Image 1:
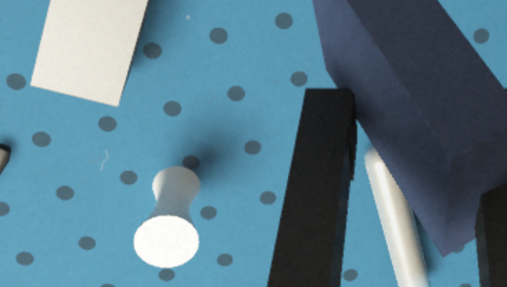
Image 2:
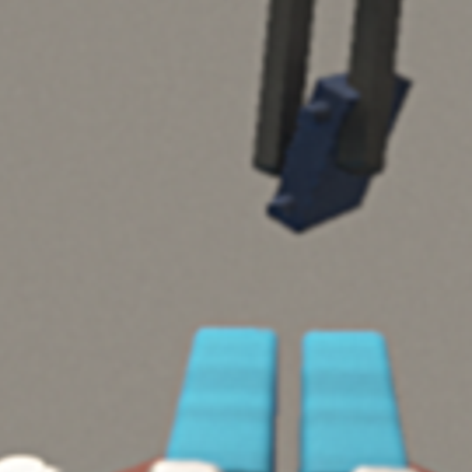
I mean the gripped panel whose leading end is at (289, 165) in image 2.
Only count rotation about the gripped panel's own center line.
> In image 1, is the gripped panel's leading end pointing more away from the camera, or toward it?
Away

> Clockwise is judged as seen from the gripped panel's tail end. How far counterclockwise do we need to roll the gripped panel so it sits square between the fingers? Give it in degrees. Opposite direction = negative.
-30.6
